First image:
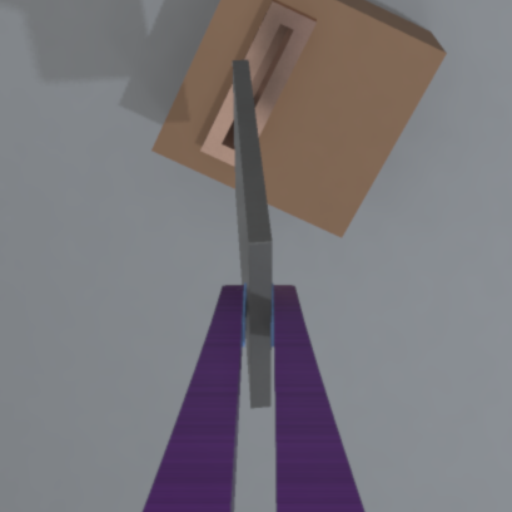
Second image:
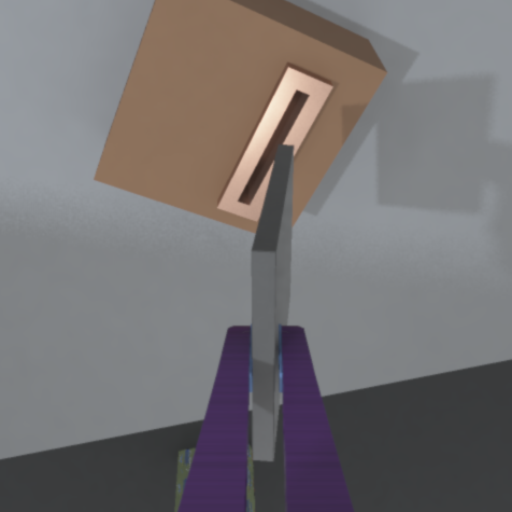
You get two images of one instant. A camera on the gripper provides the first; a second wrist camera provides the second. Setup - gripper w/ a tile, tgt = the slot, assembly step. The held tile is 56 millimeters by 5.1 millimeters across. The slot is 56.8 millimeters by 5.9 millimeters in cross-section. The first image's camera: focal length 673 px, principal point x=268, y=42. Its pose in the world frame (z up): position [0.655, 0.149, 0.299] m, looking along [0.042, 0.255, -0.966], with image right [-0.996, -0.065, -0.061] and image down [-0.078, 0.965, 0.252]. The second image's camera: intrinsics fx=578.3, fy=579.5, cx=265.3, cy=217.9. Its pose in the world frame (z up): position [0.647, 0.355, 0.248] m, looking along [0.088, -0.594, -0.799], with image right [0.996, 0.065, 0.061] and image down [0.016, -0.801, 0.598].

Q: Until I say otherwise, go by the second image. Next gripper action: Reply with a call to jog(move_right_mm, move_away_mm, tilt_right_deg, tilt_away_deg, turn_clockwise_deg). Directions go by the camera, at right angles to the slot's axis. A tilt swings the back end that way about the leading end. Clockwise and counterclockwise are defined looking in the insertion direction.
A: jog(-1.3, -0.8, 7, 15, 25)
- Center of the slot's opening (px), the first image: x=256, y=88
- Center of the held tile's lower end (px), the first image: x=241, y=132
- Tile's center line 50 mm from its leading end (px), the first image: x=252, y=242
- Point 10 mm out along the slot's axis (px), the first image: x=254, y=96
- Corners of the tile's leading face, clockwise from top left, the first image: x=232, y=59, x=248, y=59, x=250, y=197, x=235, y=197
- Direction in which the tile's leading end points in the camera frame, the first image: [-0.09, -0.47, 0.88]
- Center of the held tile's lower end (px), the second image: x=284, y=223
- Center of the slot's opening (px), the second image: x=271, y=151
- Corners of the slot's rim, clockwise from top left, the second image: x=296, y=89, x=309, y=95, x=249, y=205, x=237, y=201
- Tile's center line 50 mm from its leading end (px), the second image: x=273, y=298
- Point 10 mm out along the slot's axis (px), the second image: x=273, y=164
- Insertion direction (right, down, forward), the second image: [-0.06, -0.60, 0.80]
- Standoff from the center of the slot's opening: 0.048 m
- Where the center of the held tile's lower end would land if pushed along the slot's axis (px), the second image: x=274, y=152
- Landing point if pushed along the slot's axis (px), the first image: x=253, y=87
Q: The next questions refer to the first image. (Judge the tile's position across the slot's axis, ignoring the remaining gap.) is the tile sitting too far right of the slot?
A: no
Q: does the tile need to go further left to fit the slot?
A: no
